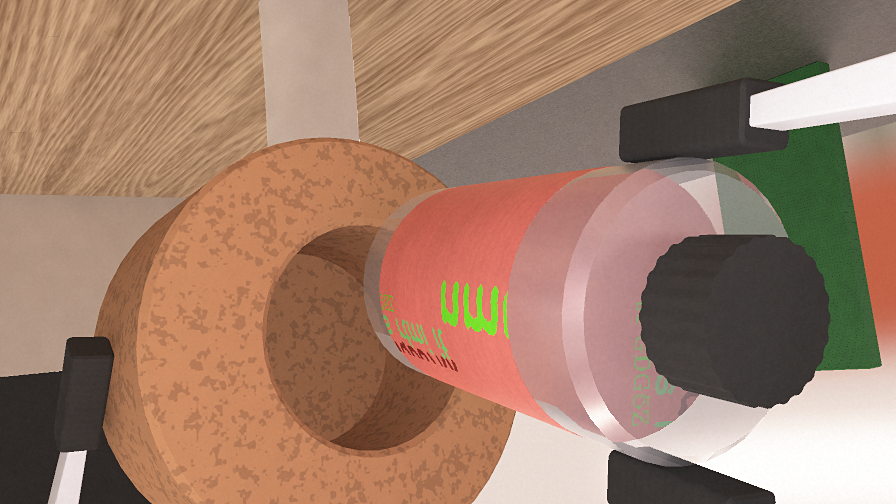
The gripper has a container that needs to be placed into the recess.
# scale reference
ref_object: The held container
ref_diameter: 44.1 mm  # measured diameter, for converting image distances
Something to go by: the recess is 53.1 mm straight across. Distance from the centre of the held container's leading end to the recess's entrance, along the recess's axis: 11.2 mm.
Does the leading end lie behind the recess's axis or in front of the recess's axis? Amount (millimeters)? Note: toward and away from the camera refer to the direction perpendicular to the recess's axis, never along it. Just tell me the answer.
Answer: 16 mm behind
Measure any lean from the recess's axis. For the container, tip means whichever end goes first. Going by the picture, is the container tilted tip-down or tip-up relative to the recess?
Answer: tip-up
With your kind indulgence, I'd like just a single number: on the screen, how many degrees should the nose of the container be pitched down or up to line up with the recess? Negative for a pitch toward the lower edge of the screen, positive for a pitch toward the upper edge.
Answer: -10°
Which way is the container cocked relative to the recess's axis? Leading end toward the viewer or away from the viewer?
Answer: away
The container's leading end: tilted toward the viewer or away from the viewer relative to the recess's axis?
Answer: away
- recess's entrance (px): (375, 334)
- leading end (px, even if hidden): (449, 282)
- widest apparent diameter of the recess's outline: 227 px
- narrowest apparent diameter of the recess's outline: 196 px
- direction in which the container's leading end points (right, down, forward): [-0.43, -0.02, 0.90]
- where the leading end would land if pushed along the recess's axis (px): (422, 289)
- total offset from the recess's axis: 18 mm
